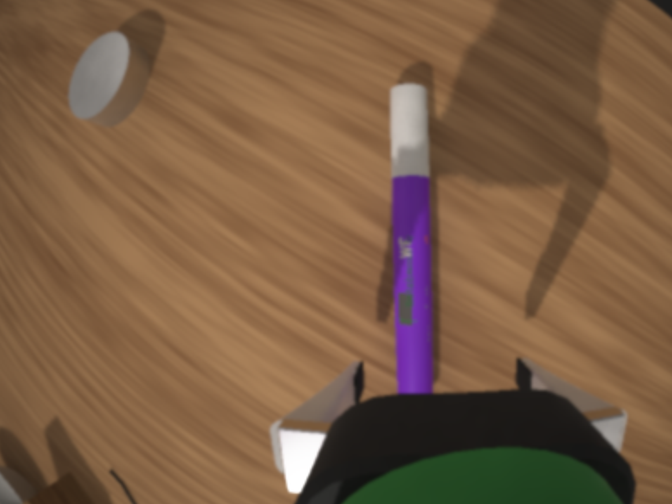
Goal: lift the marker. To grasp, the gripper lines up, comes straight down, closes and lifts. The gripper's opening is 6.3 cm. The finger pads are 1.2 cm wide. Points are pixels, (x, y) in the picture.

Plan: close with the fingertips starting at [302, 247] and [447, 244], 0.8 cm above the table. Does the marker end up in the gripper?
Yes.
